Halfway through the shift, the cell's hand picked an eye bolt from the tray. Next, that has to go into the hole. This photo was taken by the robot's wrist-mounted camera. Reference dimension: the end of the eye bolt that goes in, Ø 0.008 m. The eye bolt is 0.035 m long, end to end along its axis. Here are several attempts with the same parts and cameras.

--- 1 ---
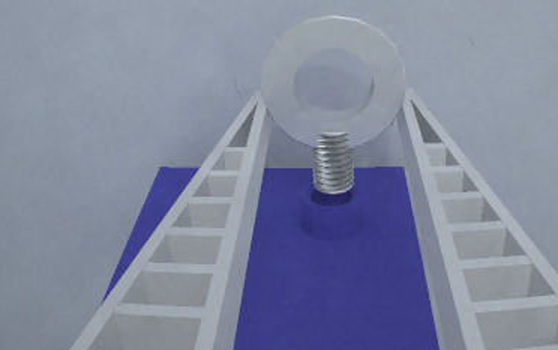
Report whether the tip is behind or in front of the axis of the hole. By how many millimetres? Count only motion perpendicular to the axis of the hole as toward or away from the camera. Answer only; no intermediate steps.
In front, 2.8 mm
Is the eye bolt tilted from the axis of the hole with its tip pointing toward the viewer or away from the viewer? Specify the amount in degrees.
0°
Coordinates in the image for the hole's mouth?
(331, 192)
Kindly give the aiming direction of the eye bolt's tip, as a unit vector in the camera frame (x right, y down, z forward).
[0.00, 0.95, 0.32]

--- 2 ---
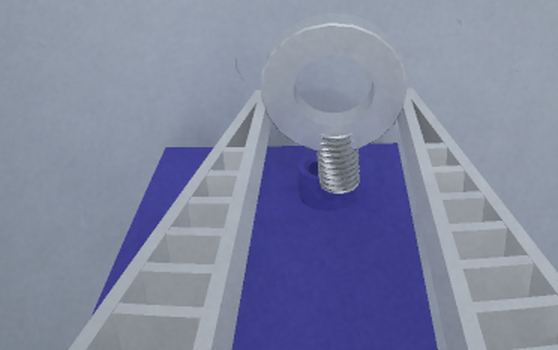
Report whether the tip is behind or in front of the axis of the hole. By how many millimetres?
In front, 11.0 mm
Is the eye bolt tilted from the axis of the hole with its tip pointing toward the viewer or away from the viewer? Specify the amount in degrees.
Away, 5°
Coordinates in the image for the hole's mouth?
(327, 164)
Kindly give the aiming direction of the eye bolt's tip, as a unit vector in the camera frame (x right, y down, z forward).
[0.05, 0.92, 0.40]

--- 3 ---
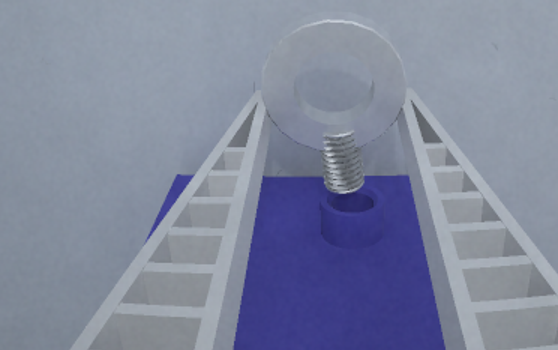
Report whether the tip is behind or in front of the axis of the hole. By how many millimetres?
Behind, 1.4 mm
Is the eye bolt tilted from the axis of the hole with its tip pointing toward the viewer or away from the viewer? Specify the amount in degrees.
Away, 5°
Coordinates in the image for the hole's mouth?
(352, 199)
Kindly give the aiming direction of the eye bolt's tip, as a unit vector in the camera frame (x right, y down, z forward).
[0.09, 0.93, 0.36]

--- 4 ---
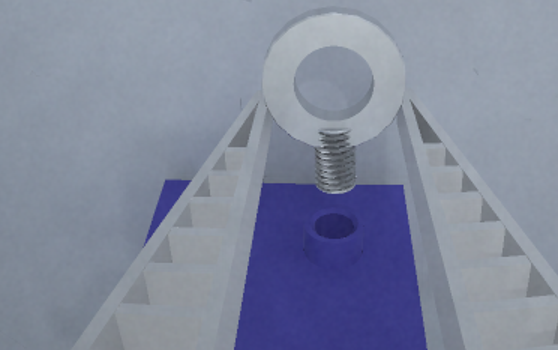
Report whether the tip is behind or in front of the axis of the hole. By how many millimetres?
In front, 3.2 mm
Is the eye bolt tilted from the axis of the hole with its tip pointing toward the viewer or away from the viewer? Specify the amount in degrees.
Toward, 8°
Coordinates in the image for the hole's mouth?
(334, 222)
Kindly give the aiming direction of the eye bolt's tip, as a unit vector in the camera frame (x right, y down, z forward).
[0.01, 0.96, 0.28]

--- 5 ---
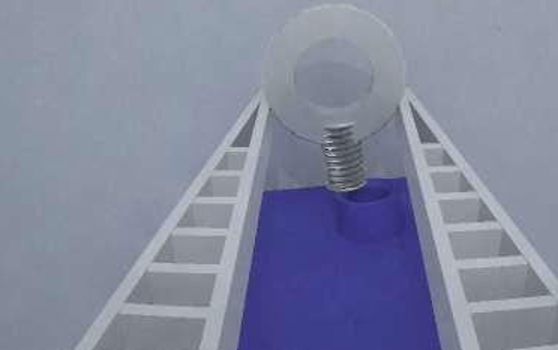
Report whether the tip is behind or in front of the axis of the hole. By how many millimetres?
Behind, 4.1 mm
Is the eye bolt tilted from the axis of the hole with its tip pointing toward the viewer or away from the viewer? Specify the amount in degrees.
0°
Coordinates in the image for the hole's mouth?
(367, 191)
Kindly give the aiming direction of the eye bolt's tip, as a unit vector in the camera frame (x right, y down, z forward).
[0.11, 0.98, 0.17]
